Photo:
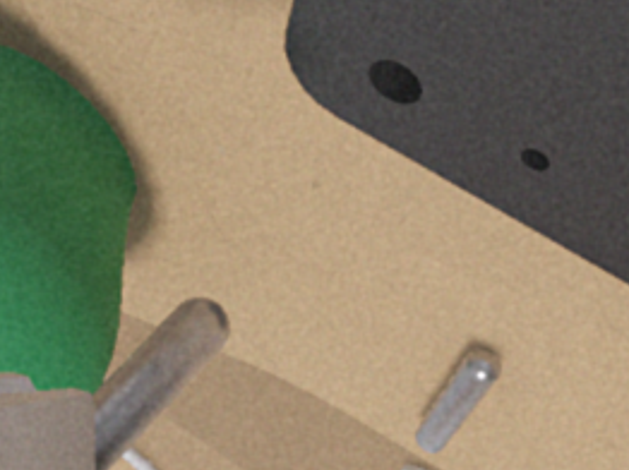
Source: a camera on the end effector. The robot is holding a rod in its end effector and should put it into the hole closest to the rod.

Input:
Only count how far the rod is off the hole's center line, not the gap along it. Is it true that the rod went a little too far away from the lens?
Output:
No

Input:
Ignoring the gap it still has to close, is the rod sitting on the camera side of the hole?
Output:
Yes

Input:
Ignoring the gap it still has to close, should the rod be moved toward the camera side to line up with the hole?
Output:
No

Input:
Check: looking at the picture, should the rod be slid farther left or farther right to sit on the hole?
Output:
Farther right

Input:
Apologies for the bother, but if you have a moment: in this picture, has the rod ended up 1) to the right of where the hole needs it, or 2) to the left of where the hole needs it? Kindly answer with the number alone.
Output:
2

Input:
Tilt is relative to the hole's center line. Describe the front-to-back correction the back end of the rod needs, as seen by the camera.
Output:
Leaning toward the camera

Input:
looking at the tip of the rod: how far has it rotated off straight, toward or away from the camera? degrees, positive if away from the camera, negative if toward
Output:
-8.1°

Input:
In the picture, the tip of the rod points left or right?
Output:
right
